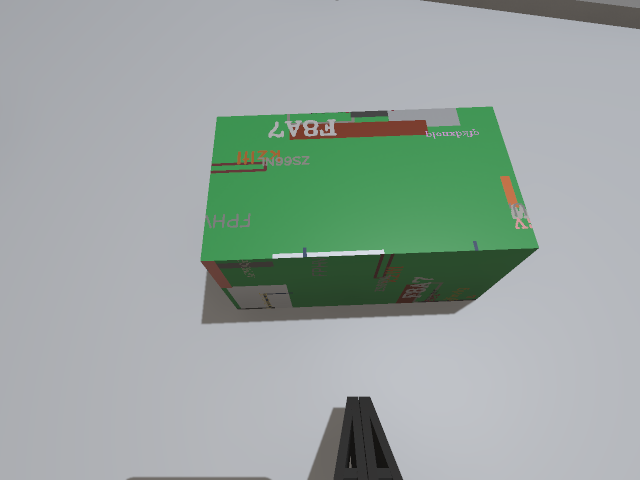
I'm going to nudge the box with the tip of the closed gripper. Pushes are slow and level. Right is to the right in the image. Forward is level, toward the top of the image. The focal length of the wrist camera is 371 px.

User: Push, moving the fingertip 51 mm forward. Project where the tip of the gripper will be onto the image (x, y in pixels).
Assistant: [352, 263]

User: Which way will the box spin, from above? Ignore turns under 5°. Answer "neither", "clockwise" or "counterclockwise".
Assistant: neither

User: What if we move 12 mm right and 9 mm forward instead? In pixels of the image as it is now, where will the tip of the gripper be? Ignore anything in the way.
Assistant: [393, 382]

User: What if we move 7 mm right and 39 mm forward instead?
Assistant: [372, 292]
